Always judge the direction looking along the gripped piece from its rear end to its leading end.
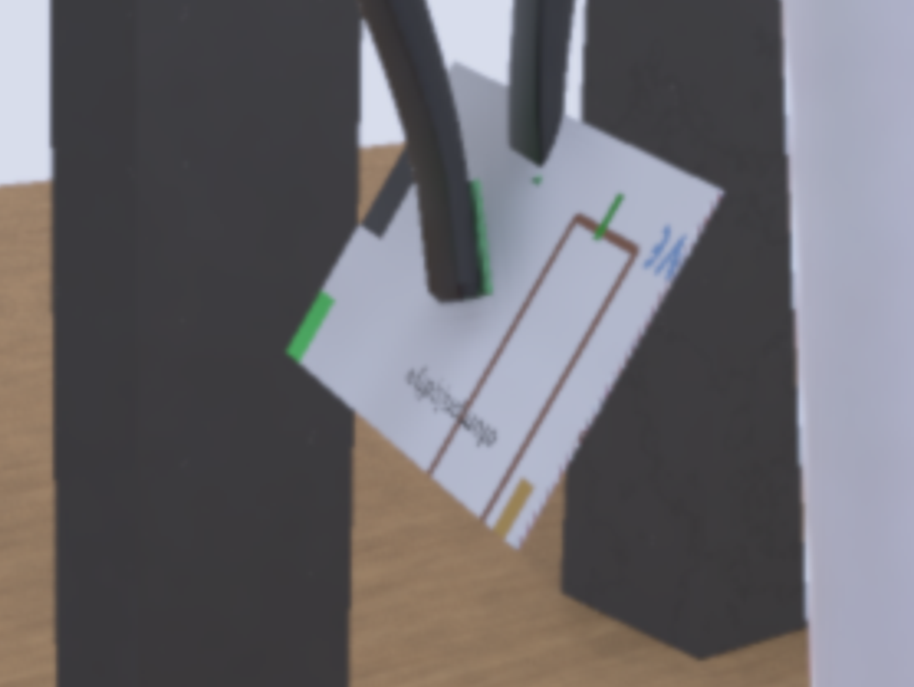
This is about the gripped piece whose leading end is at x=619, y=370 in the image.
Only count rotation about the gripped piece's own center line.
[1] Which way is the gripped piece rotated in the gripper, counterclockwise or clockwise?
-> Counterclockwise
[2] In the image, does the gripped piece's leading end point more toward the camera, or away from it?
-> Toward
